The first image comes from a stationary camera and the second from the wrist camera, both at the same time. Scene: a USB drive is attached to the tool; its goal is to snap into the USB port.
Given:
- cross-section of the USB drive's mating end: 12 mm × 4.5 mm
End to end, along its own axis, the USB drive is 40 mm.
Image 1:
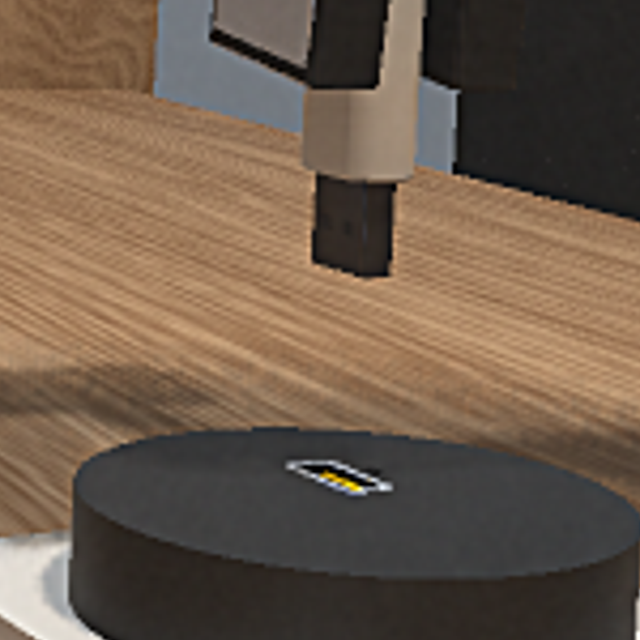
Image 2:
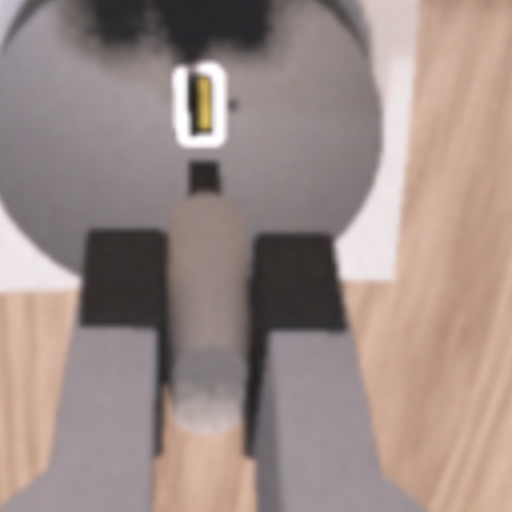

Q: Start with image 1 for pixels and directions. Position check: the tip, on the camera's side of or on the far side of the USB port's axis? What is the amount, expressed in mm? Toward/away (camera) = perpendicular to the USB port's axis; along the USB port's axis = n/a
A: 0.0 mm
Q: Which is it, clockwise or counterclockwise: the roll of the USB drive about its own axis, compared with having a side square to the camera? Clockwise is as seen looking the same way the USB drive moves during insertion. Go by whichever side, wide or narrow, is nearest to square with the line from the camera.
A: counterclockwise
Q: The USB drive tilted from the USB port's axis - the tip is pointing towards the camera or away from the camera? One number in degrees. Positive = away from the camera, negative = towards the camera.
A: 0
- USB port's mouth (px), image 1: (338, 476)
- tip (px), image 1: (349, 270)
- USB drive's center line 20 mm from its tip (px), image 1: (359, 109)
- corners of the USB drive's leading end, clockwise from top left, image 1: (309, 262), (340, 261), (391, 278), (360, 279)
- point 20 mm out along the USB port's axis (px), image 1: (348, 318)
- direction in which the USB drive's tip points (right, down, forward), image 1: [-0.05, 1.00, 0.07]
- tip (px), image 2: (202, 194)
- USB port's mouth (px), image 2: (200, 106)
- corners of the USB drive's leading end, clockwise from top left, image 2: (188, 159), (220, 159), (216, 228), (185, 228)
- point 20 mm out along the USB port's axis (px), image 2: (202, 172)
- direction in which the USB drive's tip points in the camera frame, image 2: [0.01, -0.66, 0.75]
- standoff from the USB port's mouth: 26.0 mm
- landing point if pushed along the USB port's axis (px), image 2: (199, 105)
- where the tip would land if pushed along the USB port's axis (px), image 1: (337, 476)
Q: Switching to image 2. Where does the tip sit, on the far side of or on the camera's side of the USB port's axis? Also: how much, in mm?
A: 0.0 mm
